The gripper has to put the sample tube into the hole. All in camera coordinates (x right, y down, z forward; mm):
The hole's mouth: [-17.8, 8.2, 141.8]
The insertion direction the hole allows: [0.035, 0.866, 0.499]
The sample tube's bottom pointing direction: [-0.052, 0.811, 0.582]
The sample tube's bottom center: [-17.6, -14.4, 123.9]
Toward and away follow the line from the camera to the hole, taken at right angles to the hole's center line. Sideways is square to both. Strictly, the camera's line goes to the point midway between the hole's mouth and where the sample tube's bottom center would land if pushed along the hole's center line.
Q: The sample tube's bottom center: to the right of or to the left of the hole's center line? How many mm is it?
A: Right, 0.5 mm
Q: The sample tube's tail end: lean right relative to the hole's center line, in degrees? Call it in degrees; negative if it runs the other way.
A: 4
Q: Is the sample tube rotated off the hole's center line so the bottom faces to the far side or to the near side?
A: Far side
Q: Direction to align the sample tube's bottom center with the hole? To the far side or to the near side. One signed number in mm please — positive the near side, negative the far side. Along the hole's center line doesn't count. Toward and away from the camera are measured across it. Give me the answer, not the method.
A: -4.5
